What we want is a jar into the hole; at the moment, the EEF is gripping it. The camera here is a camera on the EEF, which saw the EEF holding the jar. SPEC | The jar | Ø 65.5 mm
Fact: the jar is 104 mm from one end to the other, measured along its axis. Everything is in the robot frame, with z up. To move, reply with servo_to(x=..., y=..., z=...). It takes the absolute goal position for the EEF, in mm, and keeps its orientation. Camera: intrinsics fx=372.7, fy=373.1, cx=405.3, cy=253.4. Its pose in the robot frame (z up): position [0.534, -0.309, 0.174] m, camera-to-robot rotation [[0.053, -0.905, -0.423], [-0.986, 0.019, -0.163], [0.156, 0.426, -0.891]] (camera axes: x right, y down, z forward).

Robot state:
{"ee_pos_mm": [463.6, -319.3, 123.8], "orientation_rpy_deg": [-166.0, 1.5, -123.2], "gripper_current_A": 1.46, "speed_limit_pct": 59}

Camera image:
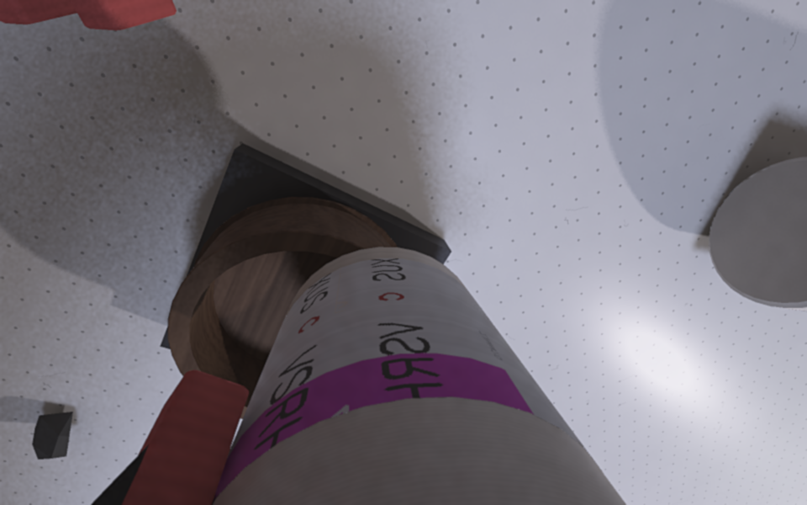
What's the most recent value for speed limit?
59%
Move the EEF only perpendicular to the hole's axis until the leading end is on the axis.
servo_to(x=455.4, y=-290.4, z=123.8)
